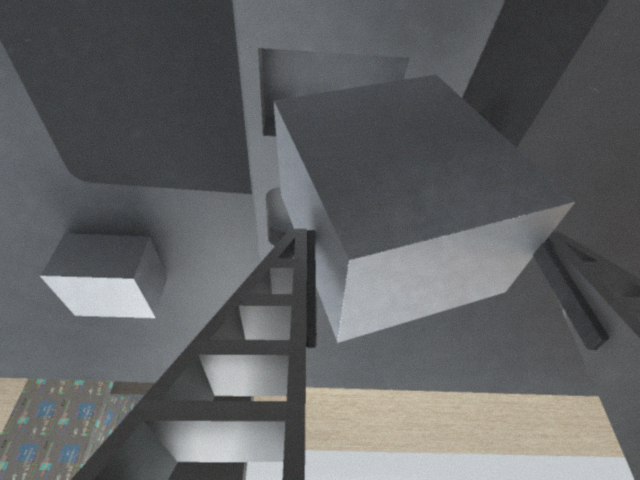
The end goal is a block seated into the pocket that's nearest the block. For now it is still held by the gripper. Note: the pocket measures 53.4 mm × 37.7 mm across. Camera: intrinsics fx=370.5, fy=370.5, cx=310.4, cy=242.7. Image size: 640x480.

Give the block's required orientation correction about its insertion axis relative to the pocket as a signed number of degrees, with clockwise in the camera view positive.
3°

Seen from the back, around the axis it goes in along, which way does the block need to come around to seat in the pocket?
Clockwise

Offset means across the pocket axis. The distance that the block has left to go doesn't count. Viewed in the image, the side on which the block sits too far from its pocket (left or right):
Right

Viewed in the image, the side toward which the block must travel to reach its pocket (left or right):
Left

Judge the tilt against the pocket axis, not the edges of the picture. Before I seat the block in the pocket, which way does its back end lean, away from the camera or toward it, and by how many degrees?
Toward the camera, by 2 degrees.

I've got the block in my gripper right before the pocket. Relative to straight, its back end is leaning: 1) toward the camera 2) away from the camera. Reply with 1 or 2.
1

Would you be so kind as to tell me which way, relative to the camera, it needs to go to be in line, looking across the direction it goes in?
Away from the camera

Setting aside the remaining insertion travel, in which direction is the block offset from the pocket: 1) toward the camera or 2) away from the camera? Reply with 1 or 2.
1

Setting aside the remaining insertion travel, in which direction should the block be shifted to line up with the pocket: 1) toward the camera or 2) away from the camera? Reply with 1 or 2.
2

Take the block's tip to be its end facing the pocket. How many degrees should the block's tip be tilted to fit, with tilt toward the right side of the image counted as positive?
18°
